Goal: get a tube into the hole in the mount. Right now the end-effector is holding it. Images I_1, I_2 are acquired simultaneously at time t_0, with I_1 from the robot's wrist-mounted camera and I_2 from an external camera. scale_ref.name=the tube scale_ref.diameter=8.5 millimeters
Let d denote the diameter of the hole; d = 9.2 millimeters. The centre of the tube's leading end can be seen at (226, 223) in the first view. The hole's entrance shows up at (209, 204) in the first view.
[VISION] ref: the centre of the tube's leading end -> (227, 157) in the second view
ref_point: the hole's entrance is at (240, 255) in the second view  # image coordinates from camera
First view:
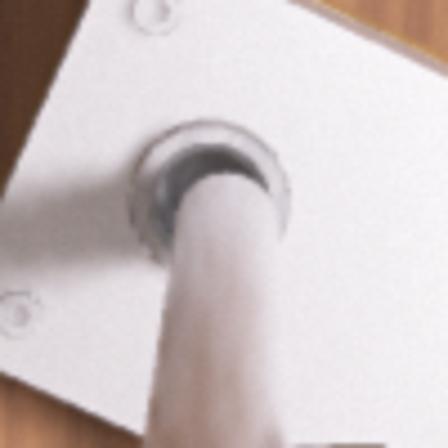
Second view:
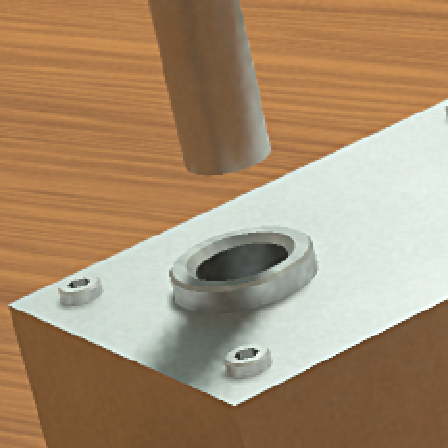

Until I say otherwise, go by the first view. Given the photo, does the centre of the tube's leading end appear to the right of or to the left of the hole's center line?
Right

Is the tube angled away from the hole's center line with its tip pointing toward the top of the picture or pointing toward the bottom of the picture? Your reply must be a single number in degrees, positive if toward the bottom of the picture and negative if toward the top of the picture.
-1.2
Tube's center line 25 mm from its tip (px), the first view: (223, 285)
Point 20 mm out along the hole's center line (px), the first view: (205, 243)
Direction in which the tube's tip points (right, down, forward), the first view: [-0.01, -0.29, 0.96]
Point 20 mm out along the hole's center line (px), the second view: (195, 64)
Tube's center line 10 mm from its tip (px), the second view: (206, 59)
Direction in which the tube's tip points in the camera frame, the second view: [0.19, 0.86, 0.46]
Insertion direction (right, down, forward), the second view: [0.21, 0.87, 0.45]
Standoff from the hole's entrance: 9.8 mm
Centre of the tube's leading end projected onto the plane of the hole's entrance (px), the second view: (249, 248)
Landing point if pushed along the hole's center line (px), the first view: (227, 205)

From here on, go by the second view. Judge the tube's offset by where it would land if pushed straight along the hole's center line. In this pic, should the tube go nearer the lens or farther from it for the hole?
Nearer

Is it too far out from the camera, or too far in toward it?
Too far out from the camera, 1.2 mm.
